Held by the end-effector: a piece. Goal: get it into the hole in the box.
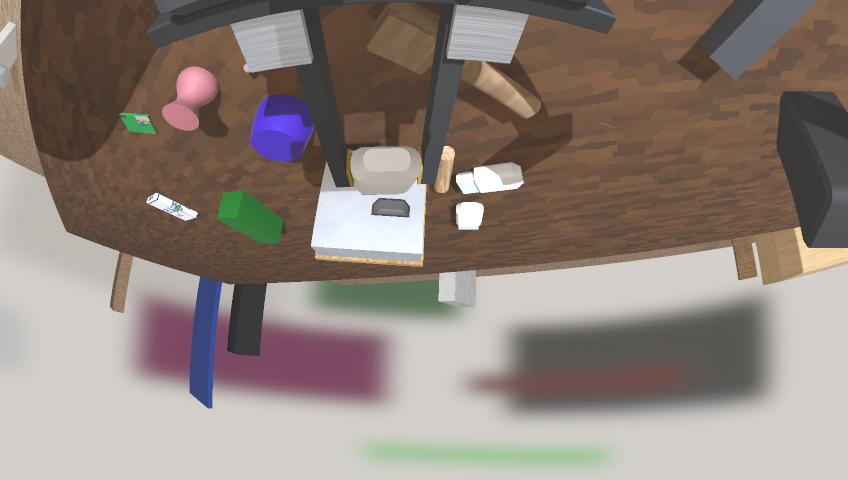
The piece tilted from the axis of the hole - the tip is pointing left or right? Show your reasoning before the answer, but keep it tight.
Tip at (382, 185)
50 mm back along its center line: (386, 160)
If it were straight, that would be at (377, 123)
The difference has a component of 7.5 px right
At about 2.73 px/mm, that's 7.5 / 2.73 = 2.7 mm
Its back end leans asin(2.7 / 50) = 3° that way, so its tip points left
Answer: Left
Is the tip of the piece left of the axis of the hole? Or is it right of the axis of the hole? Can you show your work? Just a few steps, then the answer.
Tip at (382, 185), hole at (390, 207)
Gap along the axis ≈ 40.7 mm
Pushed straight in, it lands at (385, 215)
Its miss has a component of 6.5 px left
Scale that way ≈ 1.56 px/mm
Offset = 6.5 / 1.56 = 4.2 mm
Answer: Left
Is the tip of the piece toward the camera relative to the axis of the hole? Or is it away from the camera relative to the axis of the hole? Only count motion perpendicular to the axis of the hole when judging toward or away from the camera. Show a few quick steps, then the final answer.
Tip at (382, 185), hole at (390, 207)
Gap along the axis ≈ 40.7 mm
Pushed straight in, it lands at (385, 215)
Its miss has a component of 7.9 px toward the camera
Scale that way ≈ 1.43 px/mm
Offset = 7.9 / 1.43 = 5.5 mm
Answer: Toward
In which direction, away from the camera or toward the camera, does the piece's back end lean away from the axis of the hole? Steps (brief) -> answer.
If it were straight, the piece would be seen about 28° from end-on
It's seen about 11° from end-on
Its back end leans 28 - 11 = 17° toward the camera, so its tip points away from the camera
Answer: Toward
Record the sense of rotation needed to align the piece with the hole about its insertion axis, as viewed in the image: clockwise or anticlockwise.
clockwise
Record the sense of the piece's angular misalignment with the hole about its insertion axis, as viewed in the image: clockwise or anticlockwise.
anticlockwise
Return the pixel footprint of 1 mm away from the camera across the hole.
1.4
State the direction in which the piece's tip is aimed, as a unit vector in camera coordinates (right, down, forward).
[-0.16, 0.01, 0.99]
